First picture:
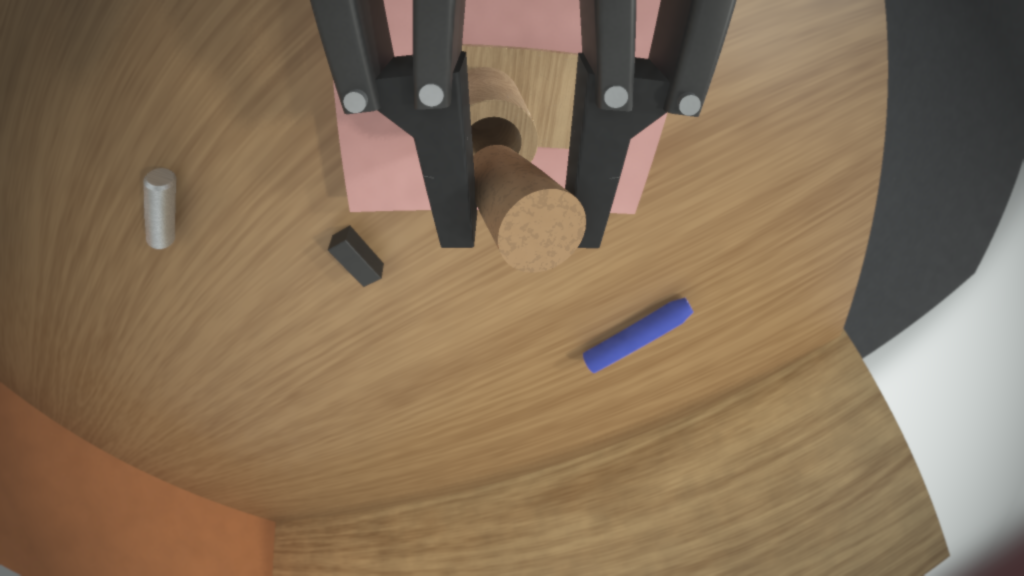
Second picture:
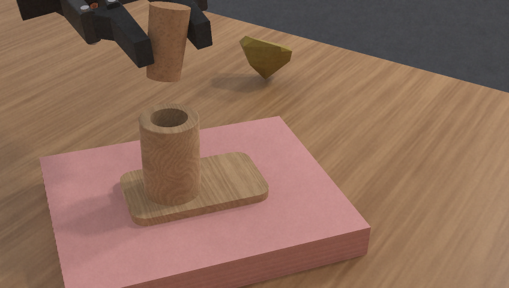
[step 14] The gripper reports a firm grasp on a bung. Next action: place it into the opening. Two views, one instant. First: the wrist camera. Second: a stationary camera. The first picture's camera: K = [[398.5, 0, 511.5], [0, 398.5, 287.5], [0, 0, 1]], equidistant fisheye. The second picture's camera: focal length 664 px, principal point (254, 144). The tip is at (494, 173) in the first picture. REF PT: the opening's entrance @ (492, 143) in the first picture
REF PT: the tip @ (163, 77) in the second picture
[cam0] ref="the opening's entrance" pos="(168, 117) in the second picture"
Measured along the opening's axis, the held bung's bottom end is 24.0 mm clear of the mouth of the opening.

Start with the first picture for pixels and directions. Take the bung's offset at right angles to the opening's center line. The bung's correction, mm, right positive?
1.2 mm
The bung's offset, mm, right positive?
-1.2 mm
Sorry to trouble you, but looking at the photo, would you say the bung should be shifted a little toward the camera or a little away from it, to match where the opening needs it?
away
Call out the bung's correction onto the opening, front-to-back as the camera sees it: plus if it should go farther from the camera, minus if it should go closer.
+1.7 mm
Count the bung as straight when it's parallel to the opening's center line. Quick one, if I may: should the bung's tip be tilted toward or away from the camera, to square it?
Toward
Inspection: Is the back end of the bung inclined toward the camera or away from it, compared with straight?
The back end is inclined 6° toward the camera.
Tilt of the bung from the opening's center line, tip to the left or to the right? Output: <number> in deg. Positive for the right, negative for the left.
-12
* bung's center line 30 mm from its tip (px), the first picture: (531, 217)
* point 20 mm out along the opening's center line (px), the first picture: (498, 170)
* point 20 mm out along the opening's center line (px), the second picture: (167, 84)
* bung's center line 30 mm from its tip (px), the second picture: (168, 20)
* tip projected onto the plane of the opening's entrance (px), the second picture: (165, 116)
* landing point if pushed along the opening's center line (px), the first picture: (488, 140)
